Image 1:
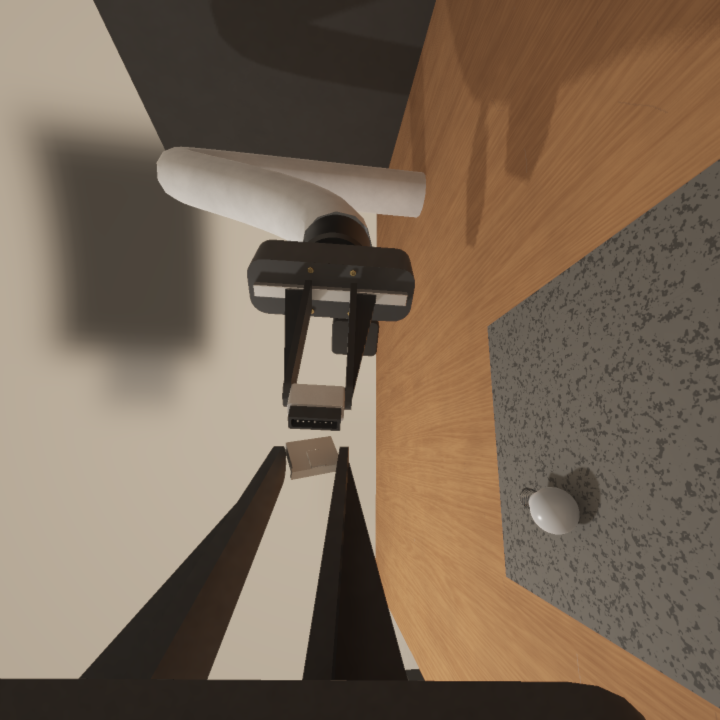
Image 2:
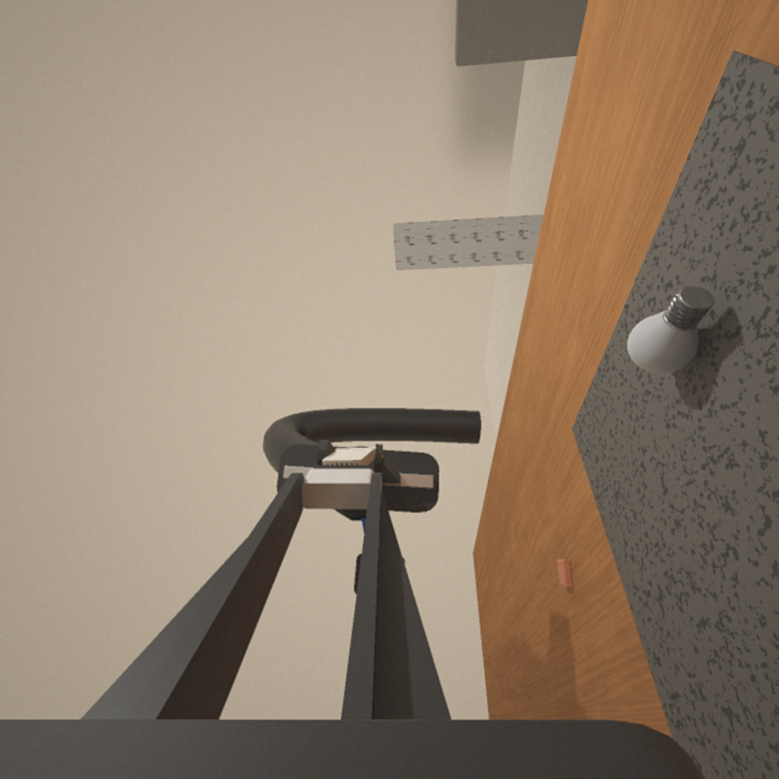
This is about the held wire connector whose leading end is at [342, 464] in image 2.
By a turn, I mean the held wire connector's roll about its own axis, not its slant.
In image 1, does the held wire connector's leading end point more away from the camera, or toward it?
Away
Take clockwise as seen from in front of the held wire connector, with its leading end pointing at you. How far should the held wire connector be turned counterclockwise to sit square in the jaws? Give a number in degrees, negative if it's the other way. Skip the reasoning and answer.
-14
